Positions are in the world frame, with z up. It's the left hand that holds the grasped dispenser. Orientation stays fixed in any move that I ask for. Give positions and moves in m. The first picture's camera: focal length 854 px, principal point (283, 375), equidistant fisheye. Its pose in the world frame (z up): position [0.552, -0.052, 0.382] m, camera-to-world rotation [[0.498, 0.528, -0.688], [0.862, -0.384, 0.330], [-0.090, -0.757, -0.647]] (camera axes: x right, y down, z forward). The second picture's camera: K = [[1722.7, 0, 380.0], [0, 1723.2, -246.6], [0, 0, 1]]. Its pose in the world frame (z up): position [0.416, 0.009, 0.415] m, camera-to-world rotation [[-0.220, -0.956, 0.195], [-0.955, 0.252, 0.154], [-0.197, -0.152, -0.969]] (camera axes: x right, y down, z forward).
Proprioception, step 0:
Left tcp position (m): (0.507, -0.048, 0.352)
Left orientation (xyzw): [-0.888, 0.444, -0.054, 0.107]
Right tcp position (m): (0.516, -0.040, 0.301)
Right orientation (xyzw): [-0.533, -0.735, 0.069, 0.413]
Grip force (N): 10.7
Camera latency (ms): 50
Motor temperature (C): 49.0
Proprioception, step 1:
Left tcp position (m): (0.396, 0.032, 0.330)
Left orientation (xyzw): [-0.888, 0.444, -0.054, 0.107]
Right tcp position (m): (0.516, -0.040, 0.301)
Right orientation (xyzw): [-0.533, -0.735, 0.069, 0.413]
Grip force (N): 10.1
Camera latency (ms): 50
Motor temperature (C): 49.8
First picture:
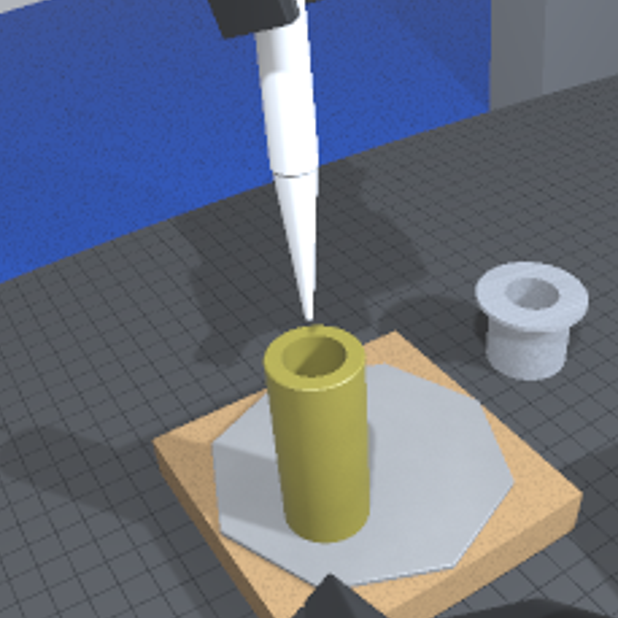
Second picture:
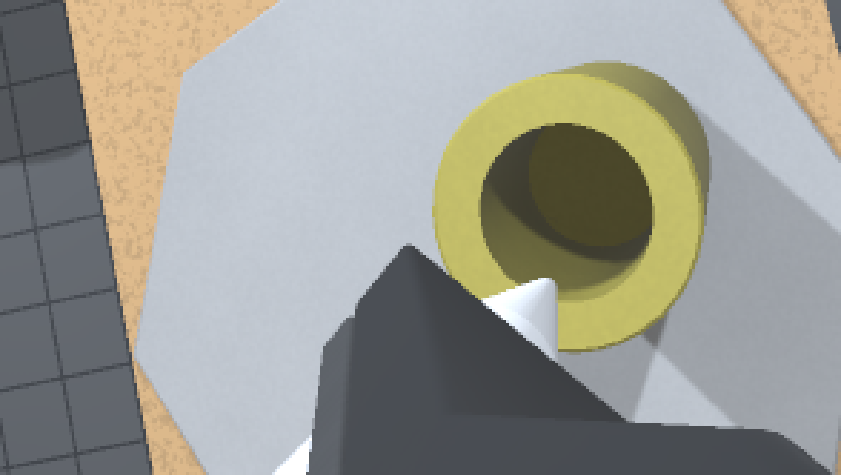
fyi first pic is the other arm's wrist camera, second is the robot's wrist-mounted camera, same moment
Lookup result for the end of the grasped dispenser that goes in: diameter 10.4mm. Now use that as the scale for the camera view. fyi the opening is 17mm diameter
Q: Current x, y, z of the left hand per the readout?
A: (0.396, 0.032, 0.330)
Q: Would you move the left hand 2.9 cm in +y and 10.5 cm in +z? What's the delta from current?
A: (0.000, 0.029, 0.105)
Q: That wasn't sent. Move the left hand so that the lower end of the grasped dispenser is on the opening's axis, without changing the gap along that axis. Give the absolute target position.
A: (0.402, 0.029, 0.330)
